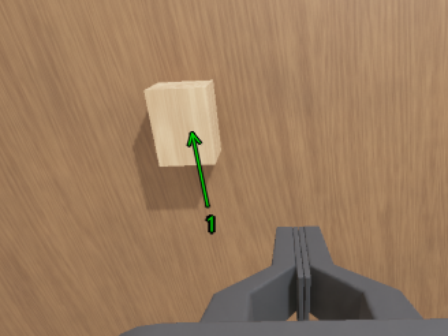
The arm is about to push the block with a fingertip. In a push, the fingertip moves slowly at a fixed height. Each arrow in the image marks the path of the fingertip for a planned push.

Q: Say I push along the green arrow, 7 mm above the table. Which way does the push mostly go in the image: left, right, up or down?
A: up

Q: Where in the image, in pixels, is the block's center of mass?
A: [186, 123]

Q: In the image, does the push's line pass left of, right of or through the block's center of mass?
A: Through it

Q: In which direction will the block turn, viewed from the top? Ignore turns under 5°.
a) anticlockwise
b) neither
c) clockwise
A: b
